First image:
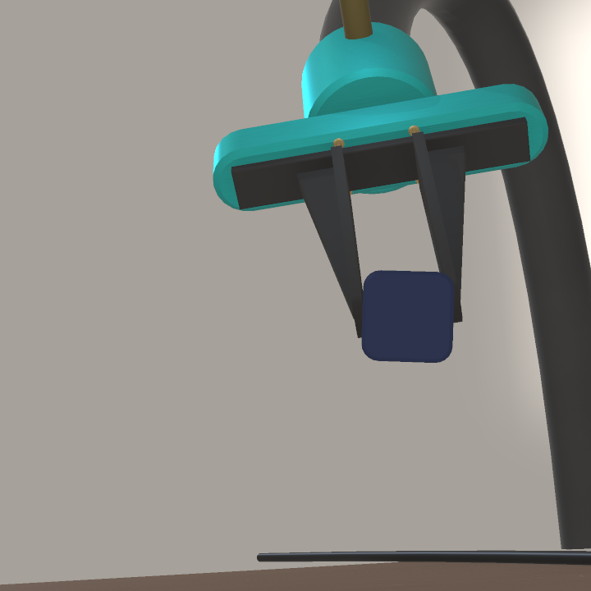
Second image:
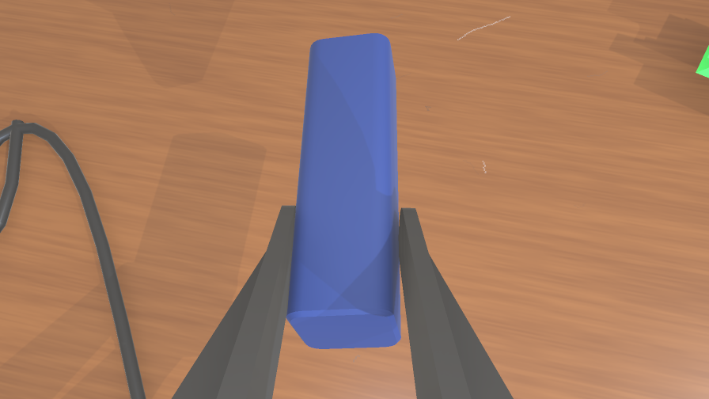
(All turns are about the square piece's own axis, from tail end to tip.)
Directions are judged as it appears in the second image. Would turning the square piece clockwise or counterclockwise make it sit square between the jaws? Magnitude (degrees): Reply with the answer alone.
clockwise, 10.9°

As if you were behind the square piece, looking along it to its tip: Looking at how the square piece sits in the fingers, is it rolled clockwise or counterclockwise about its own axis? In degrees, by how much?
counterclockwise, 10.9°
